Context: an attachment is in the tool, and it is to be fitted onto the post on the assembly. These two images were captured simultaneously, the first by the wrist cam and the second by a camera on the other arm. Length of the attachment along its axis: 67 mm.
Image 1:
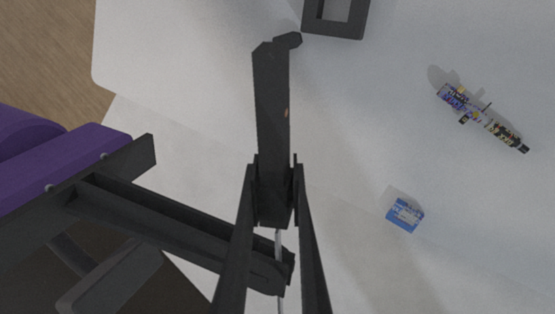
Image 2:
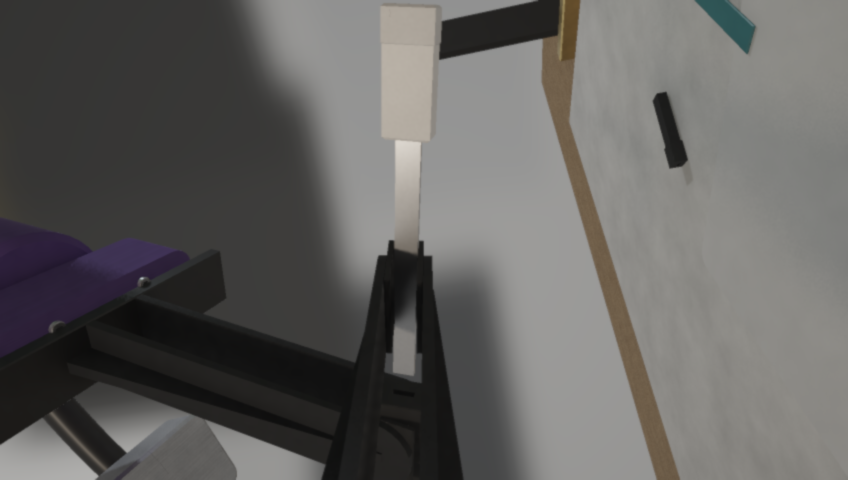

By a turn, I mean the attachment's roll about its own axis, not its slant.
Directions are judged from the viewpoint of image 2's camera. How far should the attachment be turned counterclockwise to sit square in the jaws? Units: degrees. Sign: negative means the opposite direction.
-11
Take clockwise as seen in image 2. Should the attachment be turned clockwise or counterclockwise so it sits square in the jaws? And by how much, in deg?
clockwise, 11°
